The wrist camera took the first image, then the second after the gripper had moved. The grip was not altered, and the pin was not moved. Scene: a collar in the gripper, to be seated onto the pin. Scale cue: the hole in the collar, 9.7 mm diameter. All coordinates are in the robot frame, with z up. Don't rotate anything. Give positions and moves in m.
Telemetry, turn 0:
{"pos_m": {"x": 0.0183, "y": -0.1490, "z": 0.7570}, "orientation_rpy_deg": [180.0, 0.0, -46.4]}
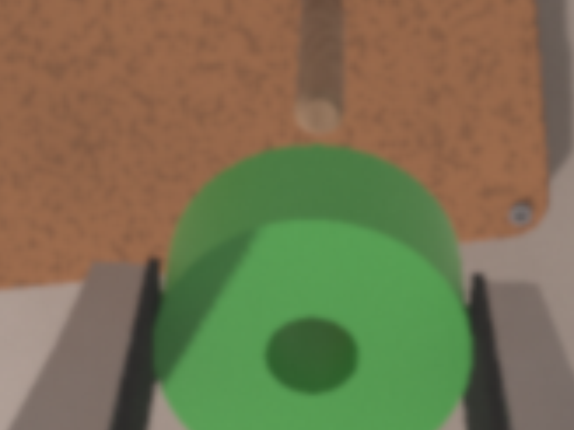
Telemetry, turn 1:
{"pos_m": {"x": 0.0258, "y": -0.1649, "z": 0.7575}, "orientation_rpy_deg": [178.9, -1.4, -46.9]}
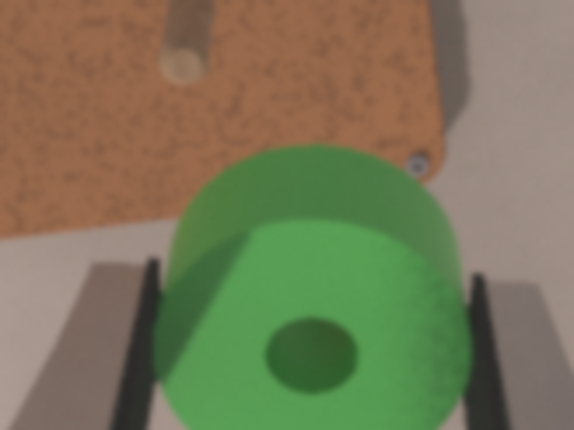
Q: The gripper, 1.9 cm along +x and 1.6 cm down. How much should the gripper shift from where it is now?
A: {"x": 0.0190, "y": 0.0000, "z": -0.0160}
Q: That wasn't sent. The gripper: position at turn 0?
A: {"x": 0.0183, "y": -0.1490, "z": 0.7570}
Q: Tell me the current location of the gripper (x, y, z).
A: {"x": 0.0258, "y": -0.1649, "z": 0.7575}
